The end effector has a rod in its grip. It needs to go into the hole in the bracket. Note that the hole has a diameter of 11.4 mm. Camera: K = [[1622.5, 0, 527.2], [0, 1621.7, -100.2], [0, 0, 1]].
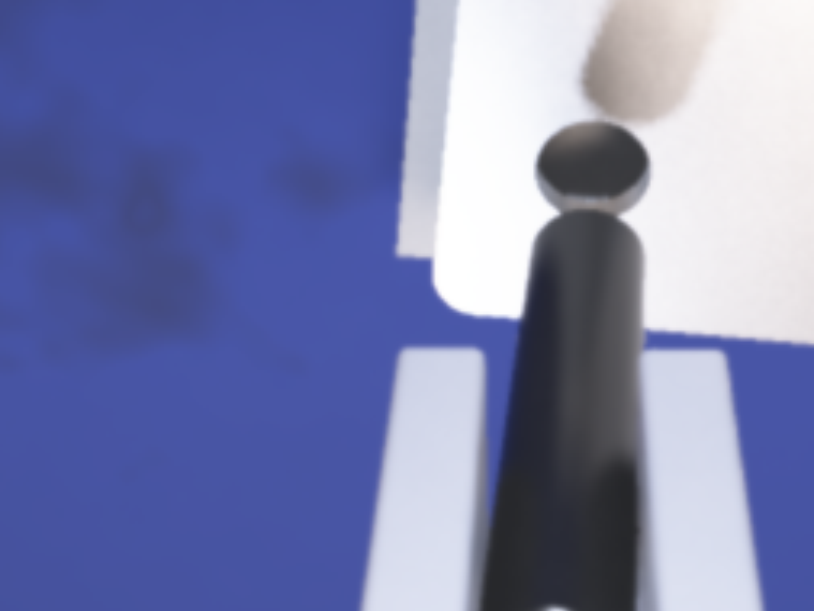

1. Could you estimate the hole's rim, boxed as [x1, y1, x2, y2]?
[533, 120, 651, 221]

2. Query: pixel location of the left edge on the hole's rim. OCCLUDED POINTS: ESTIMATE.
(533, 173)

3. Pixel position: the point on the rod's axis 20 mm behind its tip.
(575, 402)

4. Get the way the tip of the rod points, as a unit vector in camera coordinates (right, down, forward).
[0.08, -0.37, 0.92]

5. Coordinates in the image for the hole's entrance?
(592, 171)

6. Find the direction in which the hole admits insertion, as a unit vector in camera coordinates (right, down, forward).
[0.02, -0.38, 0.92]

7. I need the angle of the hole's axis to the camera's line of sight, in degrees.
32

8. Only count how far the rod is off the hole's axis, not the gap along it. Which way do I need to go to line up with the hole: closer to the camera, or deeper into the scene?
Closer to the camera.

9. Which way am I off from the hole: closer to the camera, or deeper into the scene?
Deeper into the scene.

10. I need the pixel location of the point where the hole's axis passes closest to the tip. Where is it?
(595, 247)

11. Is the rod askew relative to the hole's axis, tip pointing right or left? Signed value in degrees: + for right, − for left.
4

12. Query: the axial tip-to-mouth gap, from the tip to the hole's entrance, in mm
12.7

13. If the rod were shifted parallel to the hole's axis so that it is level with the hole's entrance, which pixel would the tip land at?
(585, 178)

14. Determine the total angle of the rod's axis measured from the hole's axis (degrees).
4
